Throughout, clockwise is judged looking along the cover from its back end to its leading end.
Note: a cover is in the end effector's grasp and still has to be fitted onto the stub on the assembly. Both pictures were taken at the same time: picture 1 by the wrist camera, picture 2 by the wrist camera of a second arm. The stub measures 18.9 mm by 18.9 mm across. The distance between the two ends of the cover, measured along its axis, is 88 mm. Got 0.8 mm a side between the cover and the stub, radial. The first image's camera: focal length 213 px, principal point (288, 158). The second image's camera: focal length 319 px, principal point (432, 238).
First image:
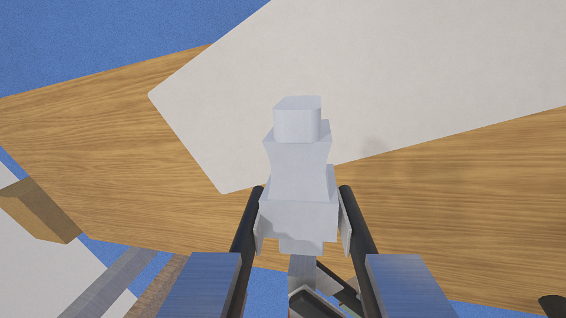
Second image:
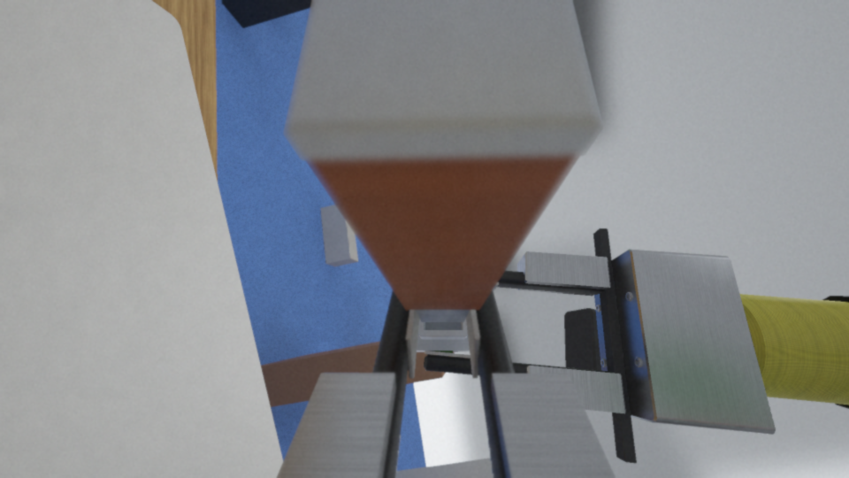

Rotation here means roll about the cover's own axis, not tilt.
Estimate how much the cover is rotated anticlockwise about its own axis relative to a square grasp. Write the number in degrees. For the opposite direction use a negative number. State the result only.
-5
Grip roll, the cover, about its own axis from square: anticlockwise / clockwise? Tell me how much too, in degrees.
clockwise, 5°
